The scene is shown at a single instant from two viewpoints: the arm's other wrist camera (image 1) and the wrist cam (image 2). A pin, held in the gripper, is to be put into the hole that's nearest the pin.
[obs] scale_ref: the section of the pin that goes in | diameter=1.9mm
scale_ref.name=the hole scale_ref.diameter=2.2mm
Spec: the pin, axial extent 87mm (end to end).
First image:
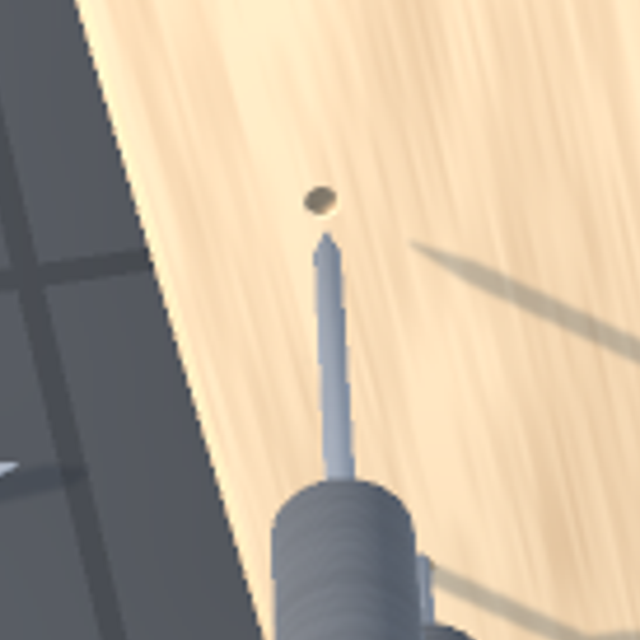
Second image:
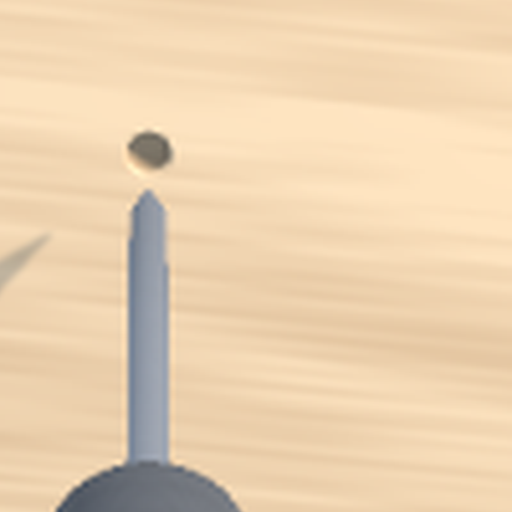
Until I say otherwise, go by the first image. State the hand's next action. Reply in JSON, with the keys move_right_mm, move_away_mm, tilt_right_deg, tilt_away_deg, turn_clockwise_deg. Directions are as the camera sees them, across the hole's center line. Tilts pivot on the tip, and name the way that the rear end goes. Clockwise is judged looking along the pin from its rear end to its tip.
{"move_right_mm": -0.1, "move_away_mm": 0.0, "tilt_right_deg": 0, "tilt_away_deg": 0, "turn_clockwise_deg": 0}
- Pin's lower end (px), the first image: (326, 232)
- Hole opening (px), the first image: (322, 202)
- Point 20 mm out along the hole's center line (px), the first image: (331, 370)
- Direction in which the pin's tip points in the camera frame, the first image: [-0.01, -0.43, 0.90]
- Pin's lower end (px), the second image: (148, 191)
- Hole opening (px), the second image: (148, 154)
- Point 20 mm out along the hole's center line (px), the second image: (148, 346)
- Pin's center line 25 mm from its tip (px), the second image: (148, 450)
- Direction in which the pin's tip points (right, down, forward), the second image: [0.00, -0.42, 0.91]
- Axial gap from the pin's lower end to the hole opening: 3.9 mm
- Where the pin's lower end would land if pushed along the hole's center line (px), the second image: (148, 156)
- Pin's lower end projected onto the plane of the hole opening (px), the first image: (324, 202)
